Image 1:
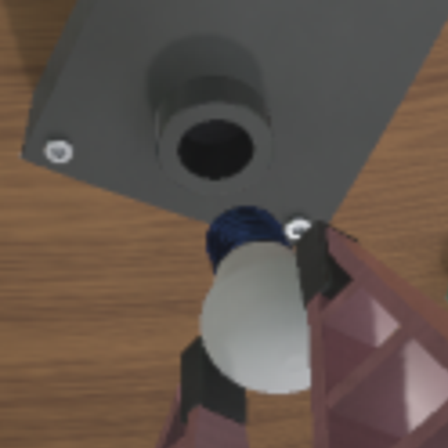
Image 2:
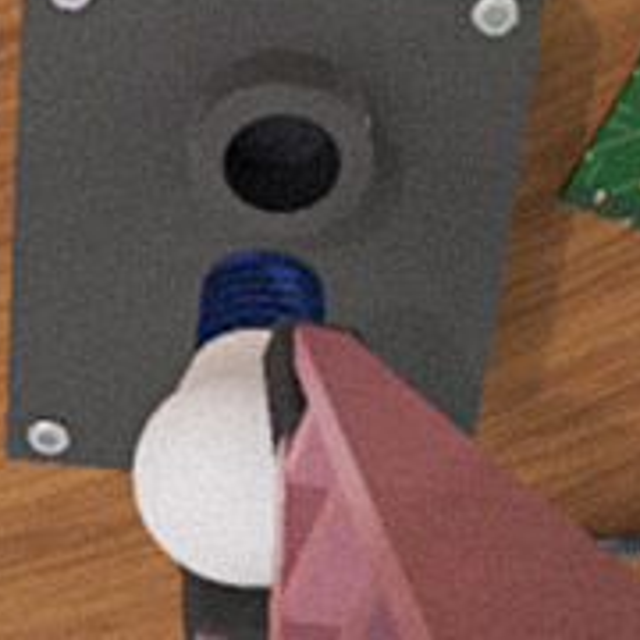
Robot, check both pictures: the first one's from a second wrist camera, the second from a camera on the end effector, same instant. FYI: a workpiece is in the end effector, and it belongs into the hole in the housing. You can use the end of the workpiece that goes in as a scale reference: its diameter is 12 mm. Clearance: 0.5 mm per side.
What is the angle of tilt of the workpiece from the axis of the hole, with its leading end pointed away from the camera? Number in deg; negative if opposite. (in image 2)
-9.4

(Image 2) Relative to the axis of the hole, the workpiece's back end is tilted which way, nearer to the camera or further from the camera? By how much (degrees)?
9.4 degrees further

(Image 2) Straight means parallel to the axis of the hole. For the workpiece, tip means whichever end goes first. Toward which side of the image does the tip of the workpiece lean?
Right

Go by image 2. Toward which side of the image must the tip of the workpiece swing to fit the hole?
Left

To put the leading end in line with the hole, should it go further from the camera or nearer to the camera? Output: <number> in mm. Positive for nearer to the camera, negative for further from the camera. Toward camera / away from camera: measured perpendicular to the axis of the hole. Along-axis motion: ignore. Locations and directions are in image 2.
0.6
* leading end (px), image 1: (243, 236)
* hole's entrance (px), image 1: (215, 150)
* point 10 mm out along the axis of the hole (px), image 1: (220, 182)
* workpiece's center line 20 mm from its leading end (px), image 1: (270, 304)
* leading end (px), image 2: (263, 290)
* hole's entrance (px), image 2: (281, 164)
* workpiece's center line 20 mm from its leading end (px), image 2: (256, 437)
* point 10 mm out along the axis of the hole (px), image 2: (284, 208)
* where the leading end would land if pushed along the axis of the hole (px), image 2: (260, 170)
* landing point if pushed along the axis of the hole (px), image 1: (230, 150)
